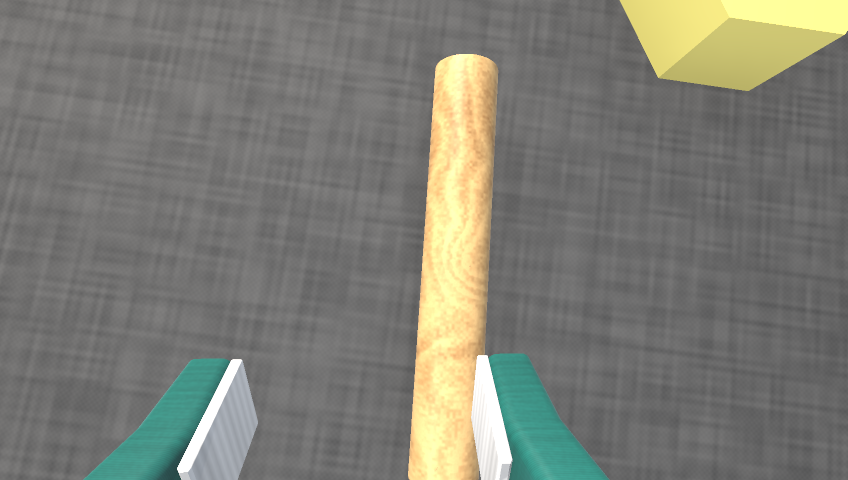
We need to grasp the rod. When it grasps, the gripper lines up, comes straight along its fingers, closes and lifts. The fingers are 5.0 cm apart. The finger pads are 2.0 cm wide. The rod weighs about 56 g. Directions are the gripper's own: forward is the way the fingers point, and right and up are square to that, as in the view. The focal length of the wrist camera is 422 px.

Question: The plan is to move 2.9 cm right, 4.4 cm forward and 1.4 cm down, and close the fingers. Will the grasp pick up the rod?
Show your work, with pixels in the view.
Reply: Open fingertips: (388, 316) and (537, 314)
Their height above the table: 4.1 cm
Way in: clear.
Between the pads: nothing. They close 1.1 cm short of it.
Answer: No.

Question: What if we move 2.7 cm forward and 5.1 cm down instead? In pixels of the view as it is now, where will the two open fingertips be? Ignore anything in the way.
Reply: (304, 436) and (452, 433)

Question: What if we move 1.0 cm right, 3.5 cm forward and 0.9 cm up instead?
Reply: (319, 272) and (491, 270)

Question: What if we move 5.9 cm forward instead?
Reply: (306, 256) and (449, 255)

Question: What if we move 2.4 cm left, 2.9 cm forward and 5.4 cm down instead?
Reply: (234, 437) and (381, 434)

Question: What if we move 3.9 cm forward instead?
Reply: (292, 289) and (455, 287)

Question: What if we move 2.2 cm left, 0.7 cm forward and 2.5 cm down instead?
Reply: (192, 437) and (382, 432)

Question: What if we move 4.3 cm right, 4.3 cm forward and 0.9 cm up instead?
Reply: (434, 256) and (595, 255)

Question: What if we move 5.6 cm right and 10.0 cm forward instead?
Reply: (454, 208) and (566, 208)
